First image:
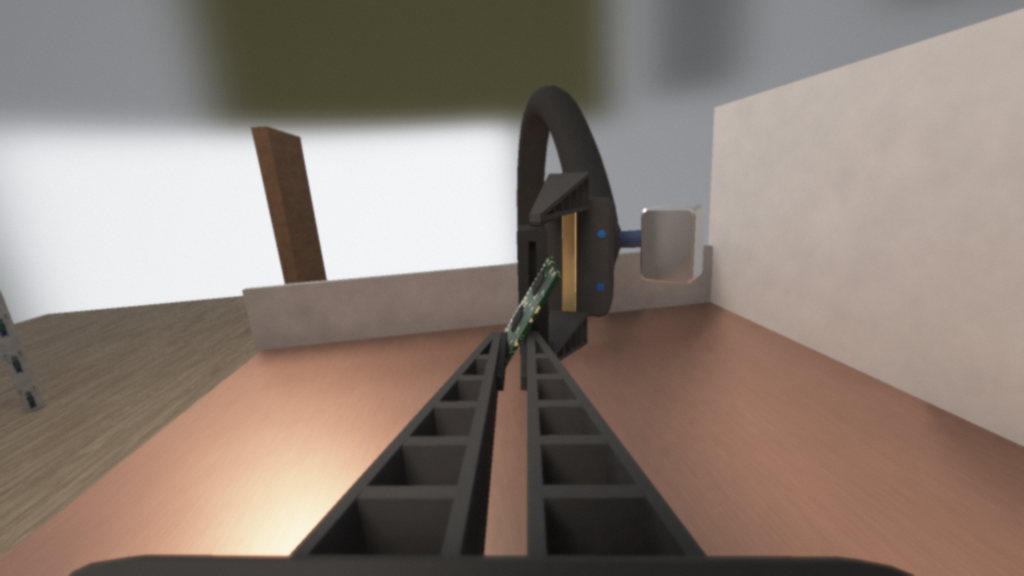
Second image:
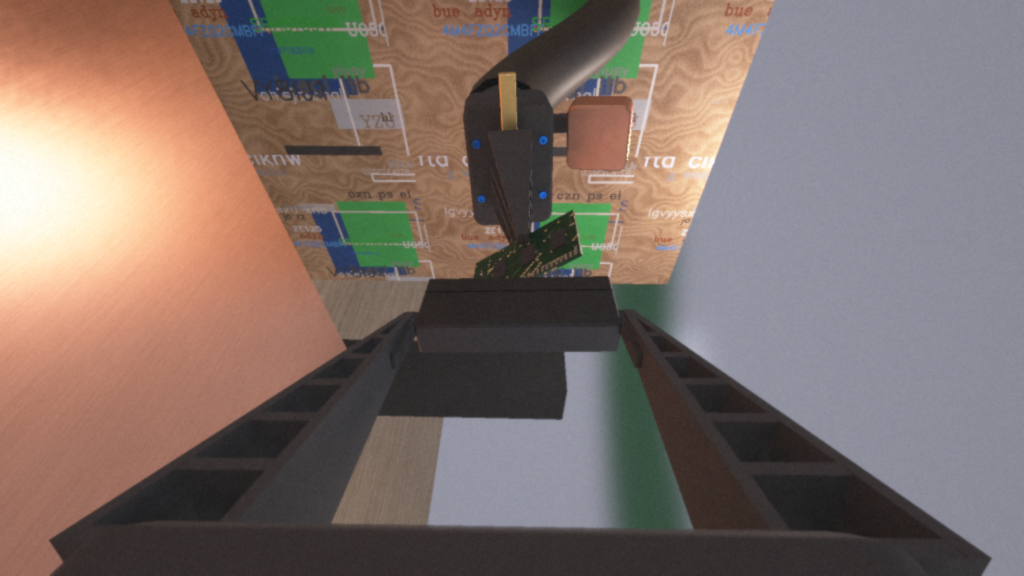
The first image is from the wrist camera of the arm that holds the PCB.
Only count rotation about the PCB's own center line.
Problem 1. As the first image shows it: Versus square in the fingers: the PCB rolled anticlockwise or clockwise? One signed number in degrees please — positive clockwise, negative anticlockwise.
31.2
